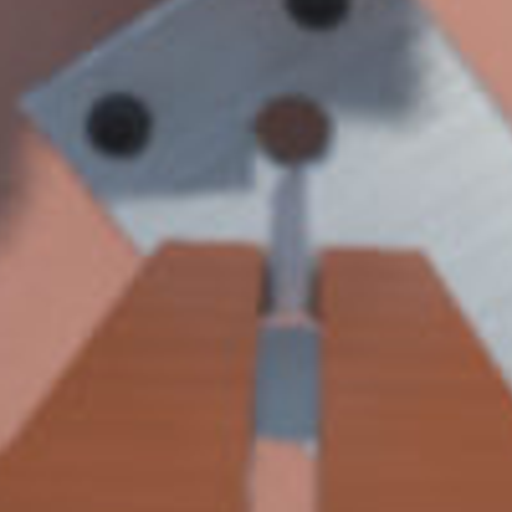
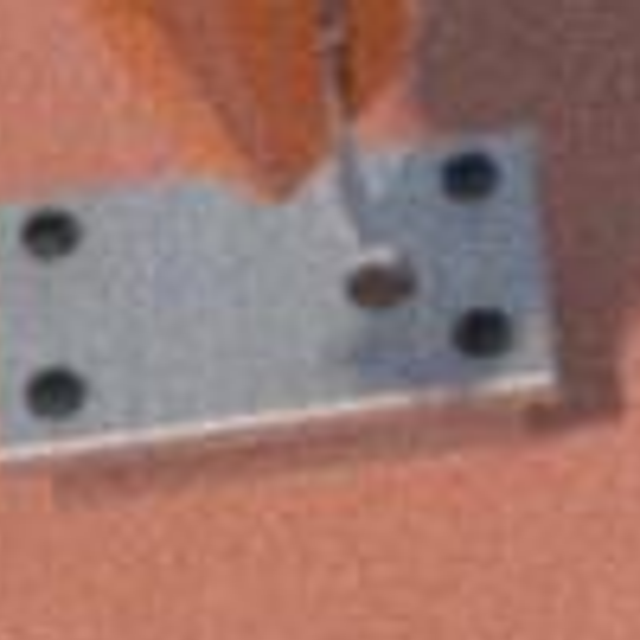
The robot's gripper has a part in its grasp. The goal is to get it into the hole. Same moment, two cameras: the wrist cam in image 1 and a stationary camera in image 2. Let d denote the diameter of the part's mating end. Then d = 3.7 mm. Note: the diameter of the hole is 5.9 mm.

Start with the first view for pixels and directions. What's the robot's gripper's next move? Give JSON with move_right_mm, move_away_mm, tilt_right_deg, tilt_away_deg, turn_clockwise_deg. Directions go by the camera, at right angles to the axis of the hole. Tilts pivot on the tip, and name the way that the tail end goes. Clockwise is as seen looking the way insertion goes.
{"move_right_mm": -0.4, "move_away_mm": -0.6, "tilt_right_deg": 0, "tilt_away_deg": 0, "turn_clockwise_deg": 0}
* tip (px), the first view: (296, 163)
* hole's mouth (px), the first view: (291, 135)
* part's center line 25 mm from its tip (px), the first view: (288, 361)
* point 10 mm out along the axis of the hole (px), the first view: (288, 202)
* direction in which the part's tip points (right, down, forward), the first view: [0.04, -0.30, 0.95]
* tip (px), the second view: (362, 254)
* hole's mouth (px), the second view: (379, 279)
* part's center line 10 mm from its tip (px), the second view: (337, 167)
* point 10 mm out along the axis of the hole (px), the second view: (354, 193)
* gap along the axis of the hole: 3 mm
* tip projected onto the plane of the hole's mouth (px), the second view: (370, 280)
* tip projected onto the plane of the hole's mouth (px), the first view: (296, 143)
